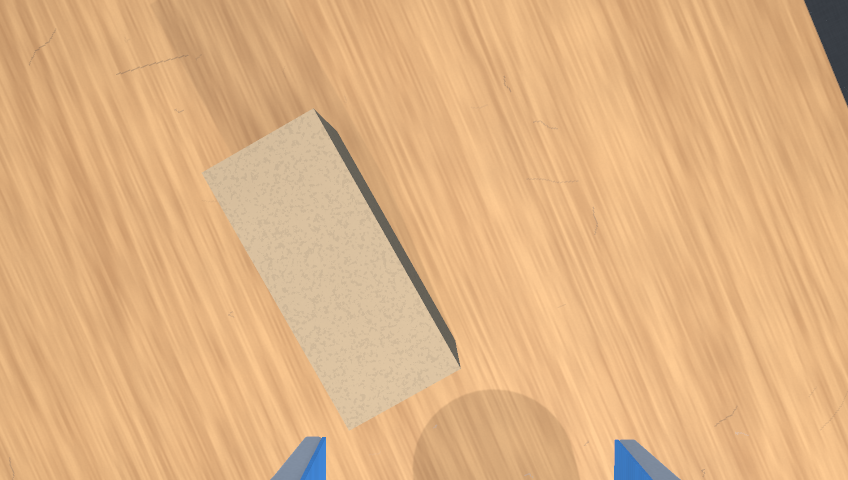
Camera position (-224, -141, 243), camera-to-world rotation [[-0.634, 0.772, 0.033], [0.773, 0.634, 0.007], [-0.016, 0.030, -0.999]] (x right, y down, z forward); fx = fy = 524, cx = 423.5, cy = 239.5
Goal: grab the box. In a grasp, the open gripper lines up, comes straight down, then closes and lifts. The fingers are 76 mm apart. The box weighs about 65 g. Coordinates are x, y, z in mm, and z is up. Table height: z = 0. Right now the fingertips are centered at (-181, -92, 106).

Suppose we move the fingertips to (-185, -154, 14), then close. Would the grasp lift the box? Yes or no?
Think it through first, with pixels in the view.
Open fingertips: (265, 272) and (438, 273)
Their height above the table: 14 mm
Way in: clear.
The fingers overlap it by 34 mm from their tips.
Width at the pads: 63 mm
Once gripped, the pads press on it about 15° from head-on.
Weight: about 65 g
Center of mass: (342, 265), 4 mm horizontally from the middle of where it's gripped
The pads can hold that.
Answer: Yes

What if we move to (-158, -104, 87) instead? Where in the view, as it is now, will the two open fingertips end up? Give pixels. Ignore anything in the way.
(264, 467) and (514, 470)

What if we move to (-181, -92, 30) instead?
(363, 380) and (549, 381)

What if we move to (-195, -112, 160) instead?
(219, 473) and (690, 478)

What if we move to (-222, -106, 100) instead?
(387, 308) and (664, 309)
